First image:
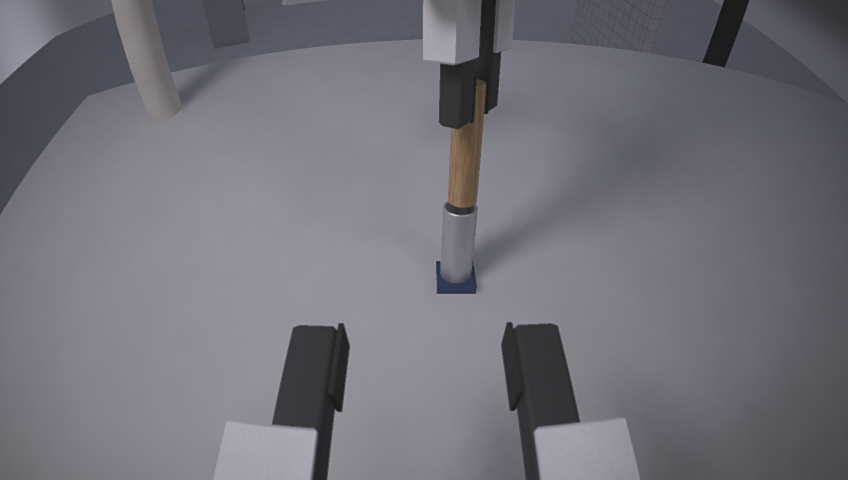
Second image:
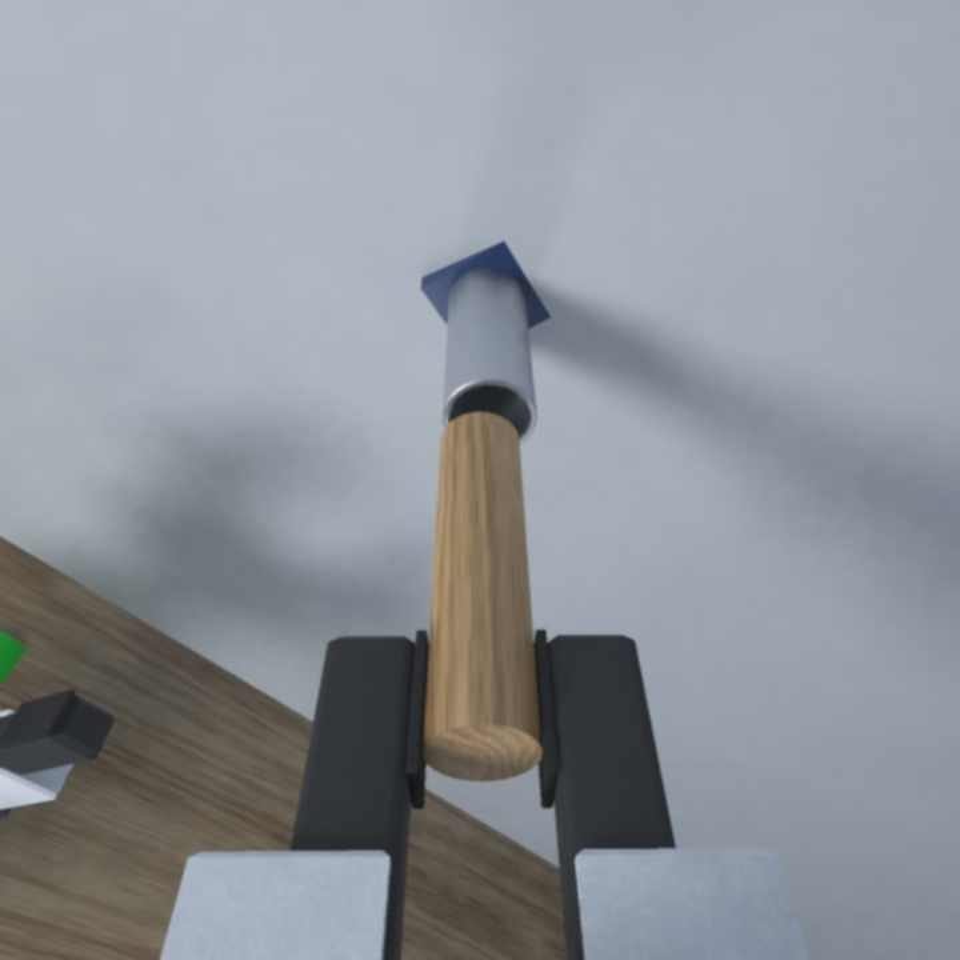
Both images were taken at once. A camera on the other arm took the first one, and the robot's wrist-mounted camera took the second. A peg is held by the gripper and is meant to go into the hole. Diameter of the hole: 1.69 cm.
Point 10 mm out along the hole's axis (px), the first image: [461, 191]
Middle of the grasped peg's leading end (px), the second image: [479, 444]
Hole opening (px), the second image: [489, 419]
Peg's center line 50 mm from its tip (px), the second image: [481, 646]

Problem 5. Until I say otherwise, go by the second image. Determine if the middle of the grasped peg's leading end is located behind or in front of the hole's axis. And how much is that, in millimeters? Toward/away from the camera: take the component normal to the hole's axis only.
Behind, 1.9 mm
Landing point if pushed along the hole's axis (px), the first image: [461, 209]
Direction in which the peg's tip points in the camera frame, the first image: [-0.01, 0.82, 0.58]
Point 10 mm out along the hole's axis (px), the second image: [490, 449]

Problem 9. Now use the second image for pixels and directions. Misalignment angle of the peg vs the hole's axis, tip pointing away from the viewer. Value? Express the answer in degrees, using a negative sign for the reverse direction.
0

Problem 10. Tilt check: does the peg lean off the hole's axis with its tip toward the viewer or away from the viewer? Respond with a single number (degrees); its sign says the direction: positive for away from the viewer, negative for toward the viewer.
0
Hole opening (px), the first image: [460, 206]
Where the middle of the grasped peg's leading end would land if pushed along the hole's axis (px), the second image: [479, 426]

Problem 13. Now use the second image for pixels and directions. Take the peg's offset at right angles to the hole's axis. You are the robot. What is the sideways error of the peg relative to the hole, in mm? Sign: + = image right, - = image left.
-2.2 mm

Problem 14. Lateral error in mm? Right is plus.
-2.2 mm
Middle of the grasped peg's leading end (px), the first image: [462, 200]
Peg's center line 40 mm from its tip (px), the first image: [466, 133]

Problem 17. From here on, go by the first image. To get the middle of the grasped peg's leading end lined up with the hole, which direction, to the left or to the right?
Left
